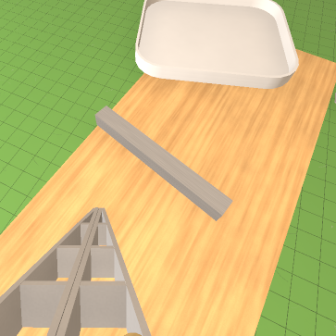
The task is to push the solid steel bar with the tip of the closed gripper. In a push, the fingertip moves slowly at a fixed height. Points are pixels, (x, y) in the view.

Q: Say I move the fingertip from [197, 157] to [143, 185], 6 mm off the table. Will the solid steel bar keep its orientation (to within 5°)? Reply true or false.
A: false
